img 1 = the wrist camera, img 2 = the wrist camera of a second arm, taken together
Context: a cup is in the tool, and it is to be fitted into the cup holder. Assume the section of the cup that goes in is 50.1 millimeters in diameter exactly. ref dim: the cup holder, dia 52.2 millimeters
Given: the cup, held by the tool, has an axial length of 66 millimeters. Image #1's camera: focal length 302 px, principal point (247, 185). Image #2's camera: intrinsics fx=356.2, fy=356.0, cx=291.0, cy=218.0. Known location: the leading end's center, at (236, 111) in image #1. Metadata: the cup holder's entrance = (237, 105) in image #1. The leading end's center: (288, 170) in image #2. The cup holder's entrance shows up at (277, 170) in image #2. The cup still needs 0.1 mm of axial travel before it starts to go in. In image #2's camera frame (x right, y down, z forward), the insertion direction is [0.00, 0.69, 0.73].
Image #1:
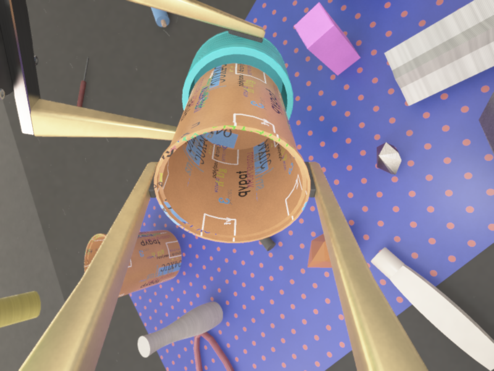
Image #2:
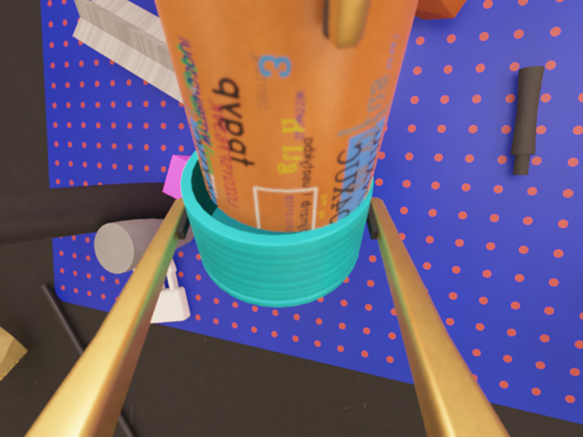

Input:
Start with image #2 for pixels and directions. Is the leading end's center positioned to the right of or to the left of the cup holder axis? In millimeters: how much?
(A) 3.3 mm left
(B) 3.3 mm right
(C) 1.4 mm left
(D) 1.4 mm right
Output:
B
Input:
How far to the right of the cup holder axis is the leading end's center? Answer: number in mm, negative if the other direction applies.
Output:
3.3
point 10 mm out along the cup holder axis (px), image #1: (237, 114)
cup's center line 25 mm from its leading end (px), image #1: (235, 135)
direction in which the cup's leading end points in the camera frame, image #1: [-0.01, -0.65, 0.76]
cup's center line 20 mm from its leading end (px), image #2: (287, 111)
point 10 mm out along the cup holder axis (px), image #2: (276, 143)
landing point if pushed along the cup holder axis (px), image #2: (288, 170)
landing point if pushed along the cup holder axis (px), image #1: (236, 111)
